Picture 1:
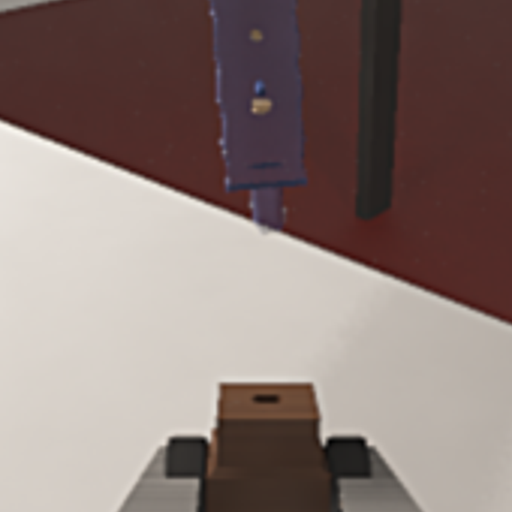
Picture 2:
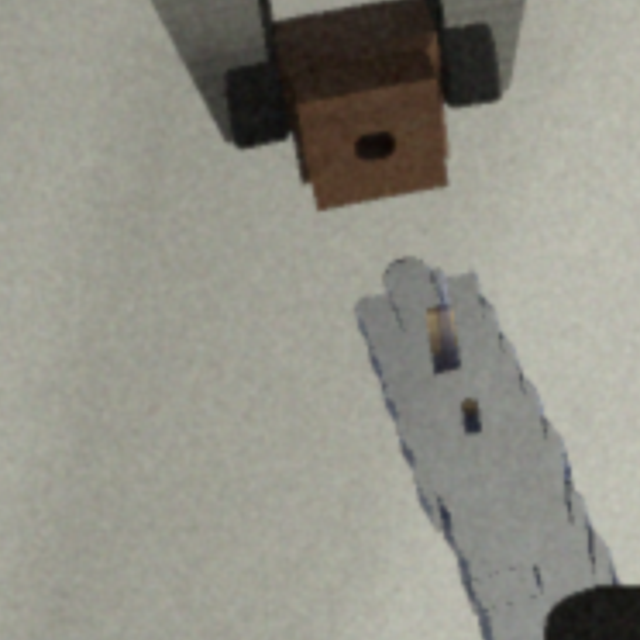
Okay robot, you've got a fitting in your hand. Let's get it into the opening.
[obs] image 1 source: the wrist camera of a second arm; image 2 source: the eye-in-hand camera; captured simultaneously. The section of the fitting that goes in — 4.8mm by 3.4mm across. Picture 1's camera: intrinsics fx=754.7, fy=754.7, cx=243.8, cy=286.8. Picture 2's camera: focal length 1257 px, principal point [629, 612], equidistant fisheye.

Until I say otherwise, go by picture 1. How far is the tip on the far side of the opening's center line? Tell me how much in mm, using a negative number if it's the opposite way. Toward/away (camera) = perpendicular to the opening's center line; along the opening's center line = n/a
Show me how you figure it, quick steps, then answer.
Picture 1: tip at [269, 231], opening at [267, 398]
Picture 2: tip at [403, 268], opening at [375, 146]
Let g be the gap along the axis, d the offset away from picture 1's camera, and s the offset to the right in picture 1
s ≈ 0.2 mm
In picture 1 it looks 25.4 mm out along the axis: 0.92 g + 0.39 d = 25.4
In picture 2 it looks 12.6 mm out along the axis: 0.49 g + 0.87 d - 0.09 s = 12.6
Solving: g = 28.2 mm, d = -1.4 mm
Answer: -1.4
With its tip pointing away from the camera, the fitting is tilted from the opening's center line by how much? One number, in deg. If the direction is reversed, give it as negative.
6
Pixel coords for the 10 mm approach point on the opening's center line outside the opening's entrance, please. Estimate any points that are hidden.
[267, 341]
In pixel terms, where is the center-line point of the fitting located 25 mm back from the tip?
[258, 63]
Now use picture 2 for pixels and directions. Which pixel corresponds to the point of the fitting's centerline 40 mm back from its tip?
[509, 513]
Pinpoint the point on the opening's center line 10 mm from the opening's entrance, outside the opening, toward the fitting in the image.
[384, 188]
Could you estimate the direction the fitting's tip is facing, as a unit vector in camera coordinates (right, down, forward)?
[-0.34, -0.67, 0.66]
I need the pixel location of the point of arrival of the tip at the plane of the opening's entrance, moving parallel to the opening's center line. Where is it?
[372, 136]
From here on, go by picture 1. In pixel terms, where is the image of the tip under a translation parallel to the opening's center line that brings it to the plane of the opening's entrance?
[268, 402]
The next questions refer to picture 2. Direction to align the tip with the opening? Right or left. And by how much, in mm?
0.0 mm
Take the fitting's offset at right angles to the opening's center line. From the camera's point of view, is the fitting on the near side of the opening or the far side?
The near side.
